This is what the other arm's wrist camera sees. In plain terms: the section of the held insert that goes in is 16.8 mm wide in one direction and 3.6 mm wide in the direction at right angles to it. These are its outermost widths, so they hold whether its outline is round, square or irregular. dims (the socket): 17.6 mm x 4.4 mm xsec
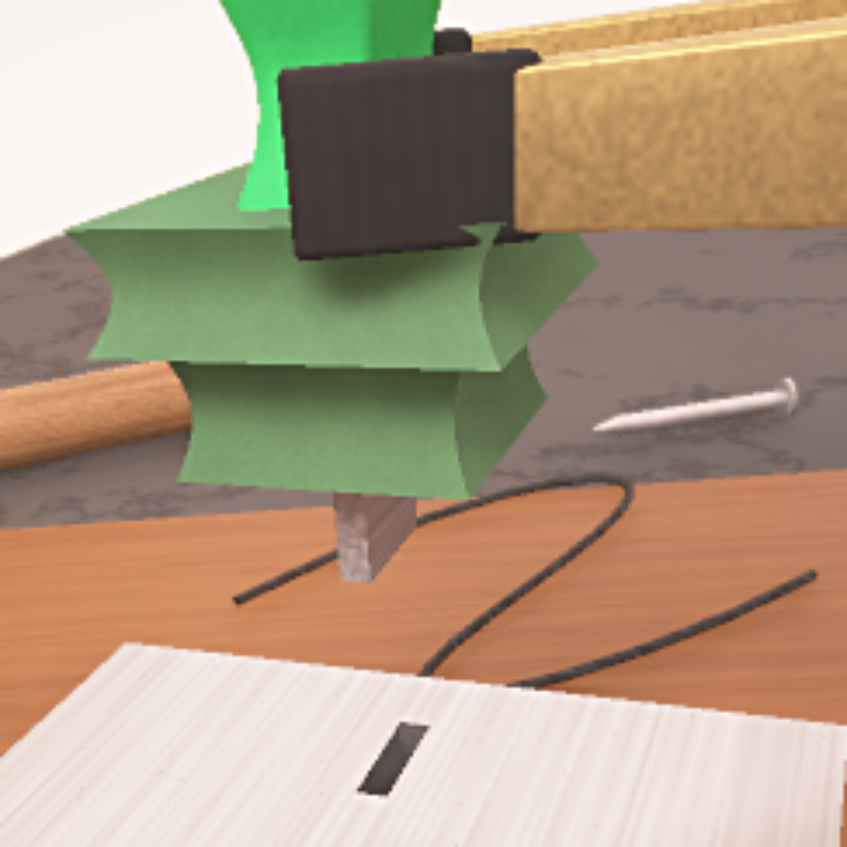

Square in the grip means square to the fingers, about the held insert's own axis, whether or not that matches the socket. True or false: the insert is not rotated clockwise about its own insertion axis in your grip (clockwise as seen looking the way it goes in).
False
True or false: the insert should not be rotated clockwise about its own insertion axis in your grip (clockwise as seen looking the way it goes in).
True
